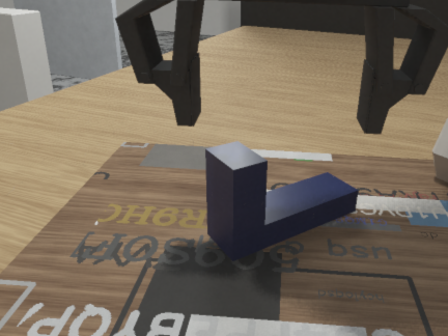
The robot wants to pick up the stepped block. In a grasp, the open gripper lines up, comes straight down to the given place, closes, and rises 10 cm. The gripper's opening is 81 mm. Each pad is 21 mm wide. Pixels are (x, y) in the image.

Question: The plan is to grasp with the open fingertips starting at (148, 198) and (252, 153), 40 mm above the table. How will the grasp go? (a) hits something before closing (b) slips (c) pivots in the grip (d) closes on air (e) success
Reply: e
